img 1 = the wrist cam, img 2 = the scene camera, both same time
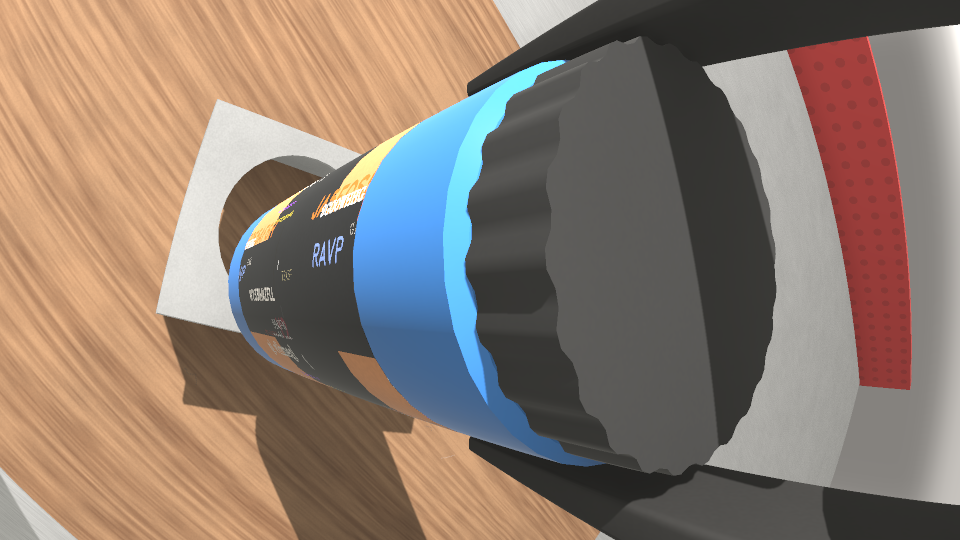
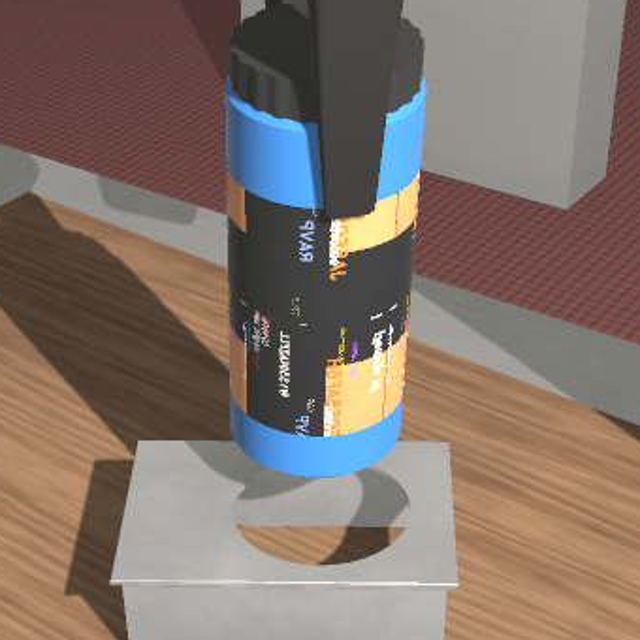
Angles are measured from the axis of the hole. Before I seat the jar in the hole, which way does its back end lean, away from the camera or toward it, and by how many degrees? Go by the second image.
Toward the camera, by 3 degrees.
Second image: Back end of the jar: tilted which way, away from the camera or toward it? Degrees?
Toward the camera, 3°
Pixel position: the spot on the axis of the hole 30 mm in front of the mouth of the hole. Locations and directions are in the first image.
(326, 230)
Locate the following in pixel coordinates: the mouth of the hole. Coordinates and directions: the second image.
(321, 508)
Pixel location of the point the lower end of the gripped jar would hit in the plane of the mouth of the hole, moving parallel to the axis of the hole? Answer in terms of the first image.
(291, 284)
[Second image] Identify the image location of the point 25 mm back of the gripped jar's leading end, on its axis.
(316, 369)
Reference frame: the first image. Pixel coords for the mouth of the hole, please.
(297, 235)
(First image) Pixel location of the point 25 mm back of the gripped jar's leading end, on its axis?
(338, 283)
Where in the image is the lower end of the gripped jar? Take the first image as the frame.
(311, 286)
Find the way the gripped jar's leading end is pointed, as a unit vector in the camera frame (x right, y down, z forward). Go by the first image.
[-0.61, 0.06, 0.79]
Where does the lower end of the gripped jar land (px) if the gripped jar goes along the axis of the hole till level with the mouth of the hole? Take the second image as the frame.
(315, 476)
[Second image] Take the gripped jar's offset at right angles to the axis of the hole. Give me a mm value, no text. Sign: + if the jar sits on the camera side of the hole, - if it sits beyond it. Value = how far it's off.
-18.7
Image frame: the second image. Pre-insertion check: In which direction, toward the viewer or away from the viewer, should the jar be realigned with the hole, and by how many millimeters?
Toward the viewer, 18.7 mm
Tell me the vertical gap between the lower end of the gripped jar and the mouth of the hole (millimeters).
21.4
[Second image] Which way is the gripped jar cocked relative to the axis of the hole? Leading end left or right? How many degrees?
2° left
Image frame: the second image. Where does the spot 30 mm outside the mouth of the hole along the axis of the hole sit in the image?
(320, 438)
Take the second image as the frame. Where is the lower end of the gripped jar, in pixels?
(315, 427)
